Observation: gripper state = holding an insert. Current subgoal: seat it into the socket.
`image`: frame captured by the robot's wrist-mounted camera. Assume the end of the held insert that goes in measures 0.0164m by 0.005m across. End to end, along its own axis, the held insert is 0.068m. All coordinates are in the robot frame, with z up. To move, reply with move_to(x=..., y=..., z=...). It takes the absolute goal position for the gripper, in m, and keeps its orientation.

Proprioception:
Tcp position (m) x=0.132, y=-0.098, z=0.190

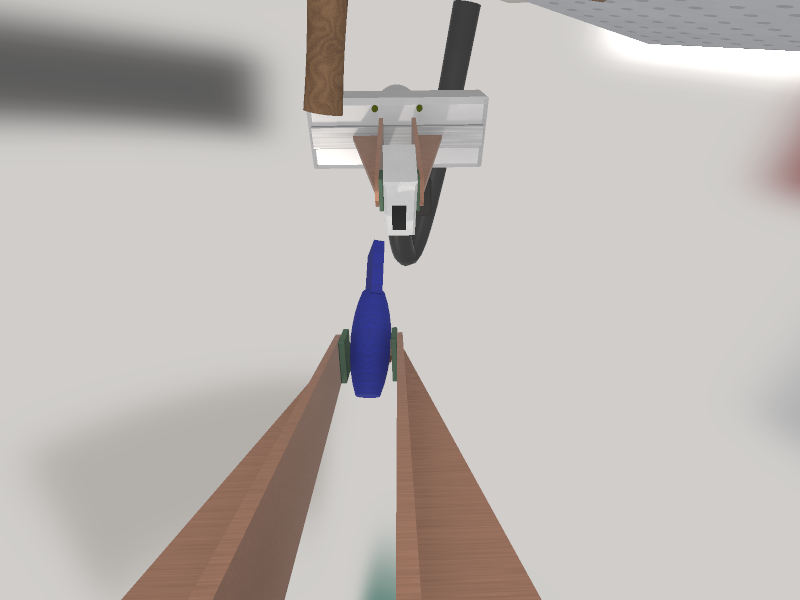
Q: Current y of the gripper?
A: -0.098
